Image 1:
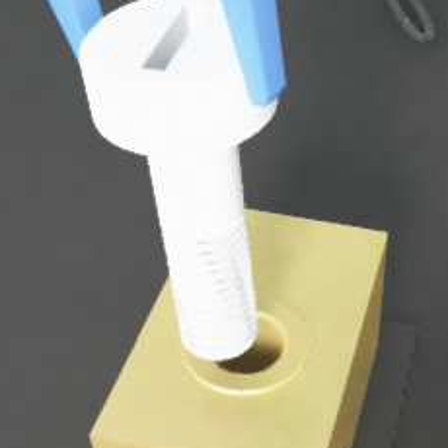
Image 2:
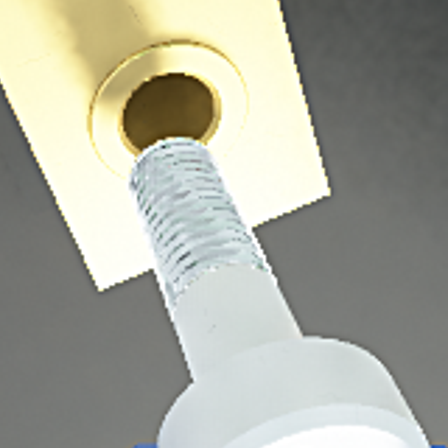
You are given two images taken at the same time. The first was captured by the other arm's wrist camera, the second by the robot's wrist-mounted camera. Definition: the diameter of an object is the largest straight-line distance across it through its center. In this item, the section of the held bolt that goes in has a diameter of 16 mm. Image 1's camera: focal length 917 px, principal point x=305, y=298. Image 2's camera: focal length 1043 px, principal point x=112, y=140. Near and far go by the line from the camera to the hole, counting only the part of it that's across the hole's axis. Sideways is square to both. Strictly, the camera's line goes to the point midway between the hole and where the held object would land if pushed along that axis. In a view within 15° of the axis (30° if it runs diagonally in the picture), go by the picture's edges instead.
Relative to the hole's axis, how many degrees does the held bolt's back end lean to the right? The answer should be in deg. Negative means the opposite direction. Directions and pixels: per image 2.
-2
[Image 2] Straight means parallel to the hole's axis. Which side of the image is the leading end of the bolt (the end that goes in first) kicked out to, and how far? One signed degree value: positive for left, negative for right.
-2°
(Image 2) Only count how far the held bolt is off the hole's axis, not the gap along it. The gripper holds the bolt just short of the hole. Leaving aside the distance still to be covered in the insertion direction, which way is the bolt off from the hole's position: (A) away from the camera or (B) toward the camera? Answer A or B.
A
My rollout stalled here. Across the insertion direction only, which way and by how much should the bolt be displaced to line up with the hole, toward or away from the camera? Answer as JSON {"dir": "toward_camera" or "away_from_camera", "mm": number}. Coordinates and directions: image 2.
{"dir": "toward_camera", "mm": 5.1}
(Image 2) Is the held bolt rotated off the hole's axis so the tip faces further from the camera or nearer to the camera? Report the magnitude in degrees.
Further, 1°
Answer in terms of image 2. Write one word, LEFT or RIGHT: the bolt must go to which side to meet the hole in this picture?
RIGHT
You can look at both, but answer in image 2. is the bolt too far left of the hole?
yes
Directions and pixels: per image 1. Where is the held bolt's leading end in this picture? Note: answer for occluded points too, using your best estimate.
x=219, y=333
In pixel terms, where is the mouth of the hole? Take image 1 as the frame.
x=246, y=341
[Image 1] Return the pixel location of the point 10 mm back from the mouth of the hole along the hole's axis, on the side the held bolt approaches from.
x=243, y=310
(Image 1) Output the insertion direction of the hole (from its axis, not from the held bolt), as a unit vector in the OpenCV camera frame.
[0.00, 0.69, 0.73]
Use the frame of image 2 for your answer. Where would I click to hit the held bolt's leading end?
x=172, y=175
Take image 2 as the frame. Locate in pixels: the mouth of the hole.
x=170, y=118
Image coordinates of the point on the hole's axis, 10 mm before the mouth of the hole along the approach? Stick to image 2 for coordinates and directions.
x=186, y=149
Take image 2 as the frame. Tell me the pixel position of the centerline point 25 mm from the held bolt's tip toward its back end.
x=210, y=269
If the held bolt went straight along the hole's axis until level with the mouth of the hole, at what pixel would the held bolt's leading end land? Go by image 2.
x=159, y=150
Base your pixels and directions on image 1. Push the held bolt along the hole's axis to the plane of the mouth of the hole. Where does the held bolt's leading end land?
x=222, y=357
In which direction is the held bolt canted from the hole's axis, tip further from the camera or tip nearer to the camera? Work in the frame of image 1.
Nearer
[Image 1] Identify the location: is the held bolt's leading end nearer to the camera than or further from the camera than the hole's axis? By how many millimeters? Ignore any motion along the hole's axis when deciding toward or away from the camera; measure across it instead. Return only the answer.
Nearer, 3.8 mm
